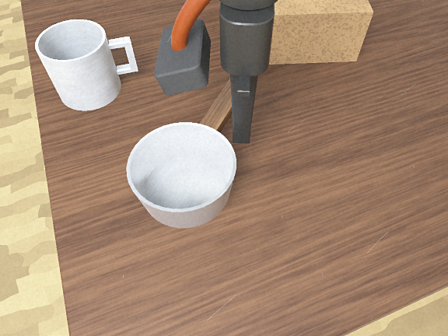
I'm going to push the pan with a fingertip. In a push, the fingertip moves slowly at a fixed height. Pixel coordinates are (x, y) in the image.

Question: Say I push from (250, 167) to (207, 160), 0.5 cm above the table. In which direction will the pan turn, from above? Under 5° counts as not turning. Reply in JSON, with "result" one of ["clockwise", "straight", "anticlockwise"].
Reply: {"result": "anticlockwise"}
